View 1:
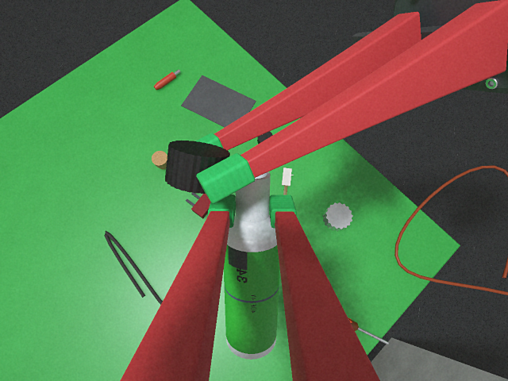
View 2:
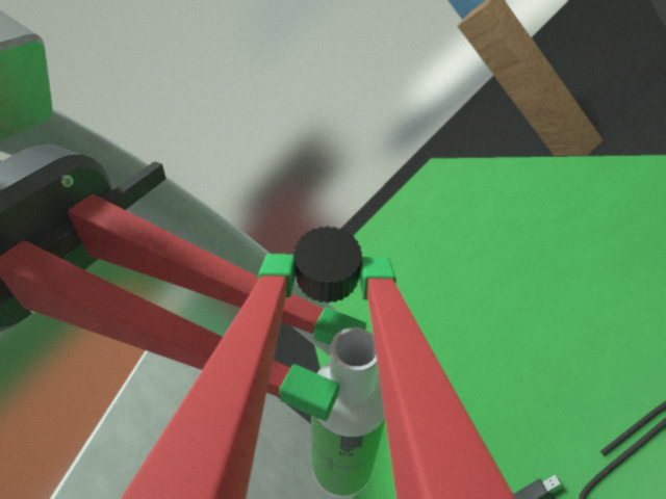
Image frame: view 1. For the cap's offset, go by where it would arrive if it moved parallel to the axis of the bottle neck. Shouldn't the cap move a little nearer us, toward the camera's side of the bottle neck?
No
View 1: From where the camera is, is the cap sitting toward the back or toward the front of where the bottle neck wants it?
front
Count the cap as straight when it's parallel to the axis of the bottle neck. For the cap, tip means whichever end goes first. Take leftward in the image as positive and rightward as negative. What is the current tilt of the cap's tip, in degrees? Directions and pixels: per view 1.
11°
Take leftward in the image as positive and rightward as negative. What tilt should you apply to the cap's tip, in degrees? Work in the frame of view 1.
-11°
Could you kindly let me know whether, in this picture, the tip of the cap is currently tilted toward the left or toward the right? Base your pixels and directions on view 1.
The tip is tilted toward the left.
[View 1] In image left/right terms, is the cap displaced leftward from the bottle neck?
Yes
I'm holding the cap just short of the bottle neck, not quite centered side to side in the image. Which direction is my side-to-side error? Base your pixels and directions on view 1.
Leftward.
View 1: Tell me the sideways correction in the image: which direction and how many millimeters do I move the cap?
Right, 22.8 mm
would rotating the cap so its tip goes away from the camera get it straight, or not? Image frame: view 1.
yes
